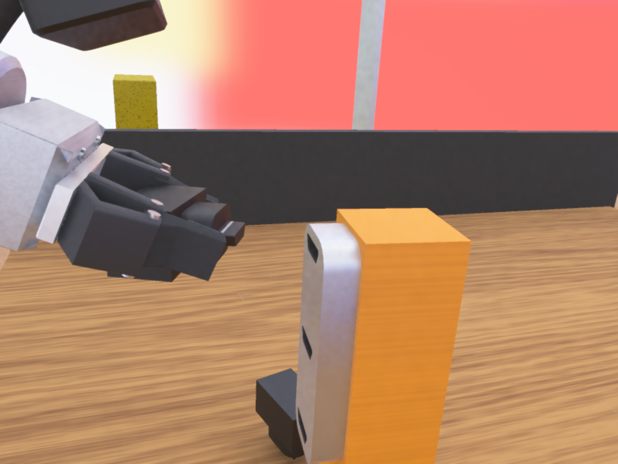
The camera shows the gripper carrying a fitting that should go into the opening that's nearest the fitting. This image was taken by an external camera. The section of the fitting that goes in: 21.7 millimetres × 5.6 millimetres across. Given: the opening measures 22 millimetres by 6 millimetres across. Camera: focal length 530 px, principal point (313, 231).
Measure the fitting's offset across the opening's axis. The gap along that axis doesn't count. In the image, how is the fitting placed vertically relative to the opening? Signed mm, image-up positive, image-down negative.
+6.7 mm
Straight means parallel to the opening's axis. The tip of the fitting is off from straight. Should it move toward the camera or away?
away
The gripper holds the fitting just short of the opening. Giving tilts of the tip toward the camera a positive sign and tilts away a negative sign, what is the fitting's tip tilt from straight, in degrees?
+16°
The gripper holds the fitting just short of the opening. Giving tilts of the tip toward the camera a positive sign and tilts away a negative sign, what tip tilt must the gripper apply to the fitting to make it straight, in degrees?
-16°
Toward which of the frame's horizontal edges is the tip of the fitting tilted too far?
Toward the bottom edge
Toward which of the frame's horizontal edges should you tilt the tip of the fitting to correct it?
Toward the top edge
